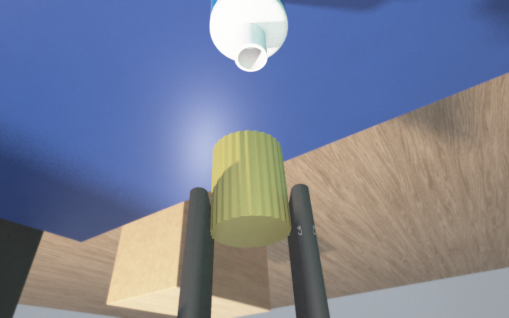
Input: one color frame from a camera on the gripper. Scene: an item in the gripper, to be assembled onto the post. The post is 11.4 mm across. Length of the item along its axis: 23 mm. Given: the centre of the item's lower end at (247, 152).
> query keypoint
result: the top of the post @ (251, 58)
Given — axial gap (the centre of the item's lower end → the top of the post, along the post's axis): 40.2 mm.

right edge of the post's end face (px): (267, 57)
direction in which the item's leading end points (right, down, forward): [-0.05, -0.81, 0.58]
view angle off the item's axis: 53.2°
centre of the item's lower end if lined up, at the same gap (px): (257, 151)
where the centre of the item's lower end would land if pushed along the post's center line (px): (243, 60)
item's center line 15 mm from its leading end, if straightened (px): (249, 202)
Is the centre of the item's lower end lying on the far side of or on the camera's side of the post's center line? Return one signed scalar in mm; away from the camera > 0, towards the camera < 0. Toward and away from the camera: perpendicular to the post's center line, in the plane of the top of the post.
0
